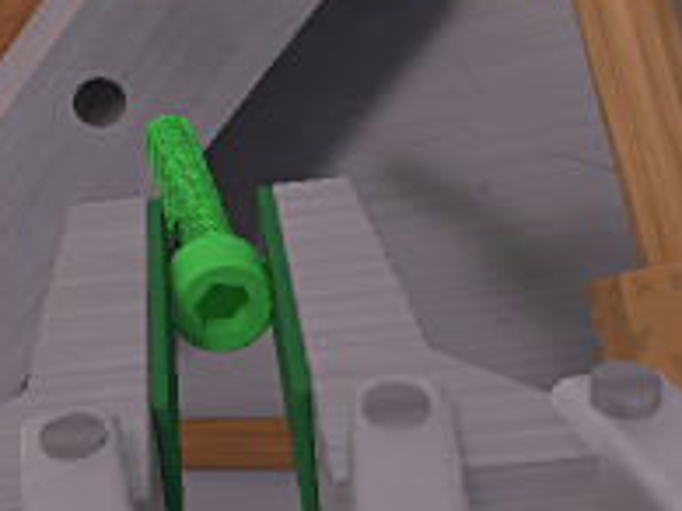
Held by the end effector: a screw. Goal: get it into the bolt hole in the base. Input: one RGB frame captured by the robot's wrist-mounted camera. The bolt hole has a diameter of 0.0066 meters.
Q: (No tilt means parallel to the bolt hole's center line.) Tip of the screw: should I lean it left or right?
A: Right.

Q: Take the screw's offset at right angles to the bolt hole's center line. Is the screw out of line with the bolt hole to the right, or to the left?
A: right

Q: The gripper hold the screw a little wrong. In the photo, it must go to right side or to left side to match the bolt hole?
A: Left side

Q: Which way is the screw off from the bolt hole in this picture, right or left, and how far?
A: Right, 7.9 mm

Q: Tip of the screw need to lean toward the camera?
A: Yes
